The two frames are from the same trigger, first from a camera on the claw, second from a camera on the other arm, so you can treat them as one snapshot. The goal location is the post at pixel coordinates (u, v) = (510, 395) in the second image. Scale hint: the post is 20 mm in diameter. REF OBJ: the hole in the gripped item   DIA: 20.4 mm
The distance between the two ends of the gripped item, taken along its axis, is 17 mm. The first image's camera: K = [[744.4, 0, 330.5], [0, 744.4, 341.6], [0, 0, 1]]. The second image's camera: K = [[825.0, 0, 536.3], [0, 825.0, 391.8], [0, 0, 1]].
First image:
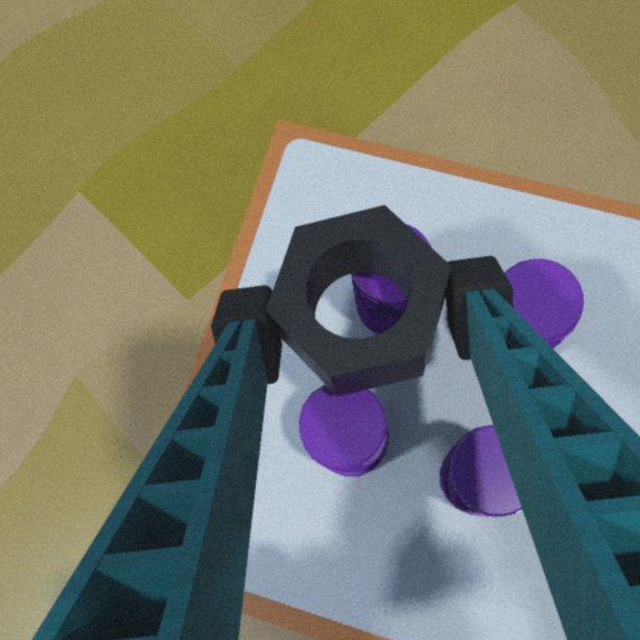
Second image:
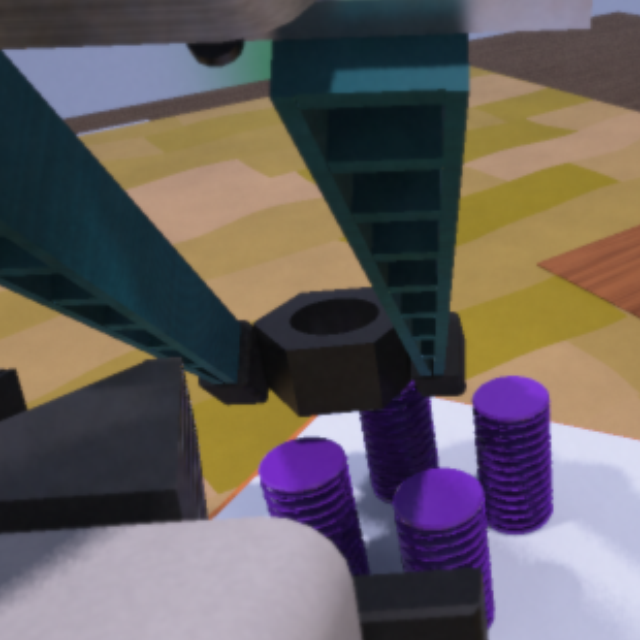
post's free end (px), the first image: (540,298)
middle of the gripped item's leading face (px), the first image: (362,316)
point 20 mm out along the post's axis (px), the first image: (559,270)
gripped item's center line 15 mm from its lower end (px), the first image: (358,291)
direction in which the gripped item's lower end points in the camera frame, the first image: [0.09, 0.29, 0.95]
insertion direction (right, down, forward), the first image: [0.08, 0.22, 0.97]
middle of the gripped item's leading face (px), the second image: (345,380)
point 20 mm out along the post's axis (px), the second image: (506,325)
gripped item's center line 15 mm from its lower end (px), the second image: (336,323)
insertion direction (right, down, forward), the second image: [0.03, 0.83, 0.56]
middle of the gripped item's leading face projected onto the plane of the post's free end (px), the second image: (350,404)
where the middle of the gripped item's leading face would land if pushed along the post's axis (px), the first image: (363,324)
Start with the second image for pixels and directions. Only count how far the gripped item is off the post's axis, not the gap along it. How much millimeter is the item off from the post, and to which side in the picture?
39 mm to the left
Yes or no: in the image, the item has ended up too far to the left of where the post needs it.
Yes
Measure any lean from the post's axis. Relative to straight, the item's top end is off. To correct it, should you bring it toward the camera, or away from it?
toward
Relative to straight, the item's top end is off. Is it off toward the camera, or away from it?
away
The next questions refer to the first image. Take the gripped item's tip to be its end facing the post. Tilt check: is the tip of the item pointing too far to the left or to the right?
right
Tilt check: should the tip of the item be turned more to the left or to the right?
left
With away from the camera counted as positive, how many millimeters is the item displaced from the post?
-17 mm
